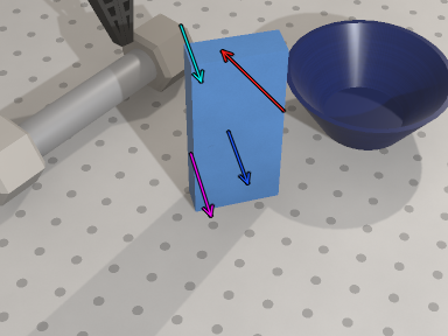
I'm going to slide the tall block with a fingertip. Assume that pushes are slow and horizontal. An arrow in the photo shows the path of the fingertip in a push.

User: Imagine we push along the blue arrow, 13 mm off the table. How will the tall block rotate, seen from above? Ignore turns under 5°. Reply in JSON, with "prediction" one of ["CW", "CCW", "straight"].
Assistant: {"prediction": "CW"}
